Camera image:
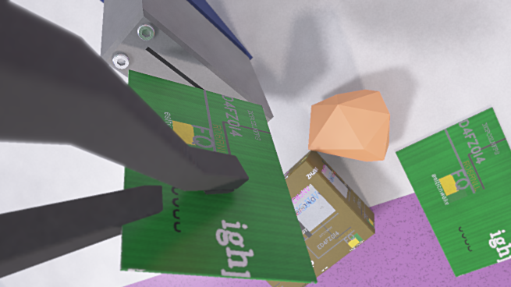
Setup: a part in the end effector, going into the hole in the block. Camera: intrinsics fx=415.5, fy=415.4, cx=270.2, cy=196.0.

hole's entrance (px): [200, 88]
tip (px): [199, 89]
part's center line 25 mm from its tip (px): [206, 129]
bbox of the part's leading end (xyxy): [132, 70, 258, 106]
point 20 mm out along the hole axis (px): [206, 115]
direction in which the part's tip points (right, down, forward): [-0.20, -0.73, 0.65]
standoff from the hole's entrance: 12.6 mm
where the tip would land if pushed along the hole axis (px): [195, 73]
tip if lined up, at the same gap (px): [204, 105]
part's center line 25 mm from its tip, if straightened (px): [208, 127]
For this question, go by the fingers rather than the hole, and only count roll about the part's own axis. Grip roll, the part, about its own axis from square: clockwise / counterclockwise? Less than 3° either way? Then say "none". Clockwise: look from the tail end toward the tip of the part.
counterclockwise
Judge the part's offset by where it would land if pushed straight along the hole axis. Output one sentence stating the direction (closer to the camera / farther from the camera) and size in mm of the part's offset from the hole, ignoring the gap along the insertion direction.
The part is 7.6 mm closer to the camera.
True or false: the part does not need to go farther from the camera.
False
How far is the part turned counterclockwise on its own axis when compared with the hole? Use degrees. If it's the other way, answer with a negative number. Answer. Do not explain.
24.0
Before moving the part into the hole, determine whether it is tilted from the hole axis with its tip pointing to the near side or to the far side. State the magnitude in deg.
near side, 1.4°
